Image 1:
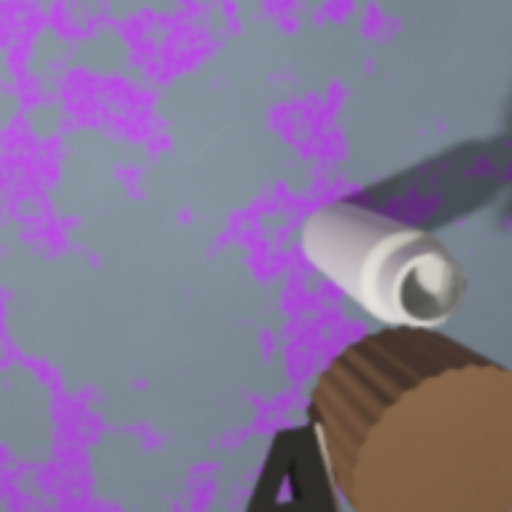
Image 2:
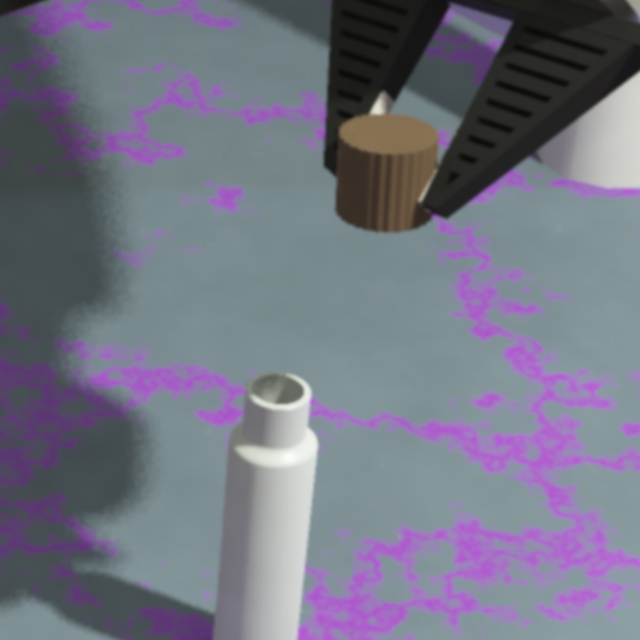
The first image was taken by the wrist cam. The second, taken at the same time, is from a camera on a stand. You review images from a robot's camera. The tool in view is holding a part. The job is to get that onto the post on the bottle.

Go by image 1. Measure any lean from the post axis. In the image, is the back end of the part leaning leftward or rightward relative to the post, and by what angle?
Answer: Rightward, 4°
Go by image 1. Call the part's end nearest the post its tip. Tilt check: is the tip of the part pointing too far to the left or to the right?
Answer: left
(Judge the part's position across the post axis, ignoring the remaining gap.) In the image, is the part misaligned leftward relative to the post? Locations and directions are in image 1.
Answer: Yes
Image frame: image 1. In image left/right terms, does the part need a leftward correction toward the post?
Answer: No
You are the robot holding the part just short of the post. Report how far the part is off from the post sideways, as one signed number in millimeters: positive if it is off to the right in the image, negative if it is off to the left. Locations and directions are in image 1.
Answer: -28.4 mm
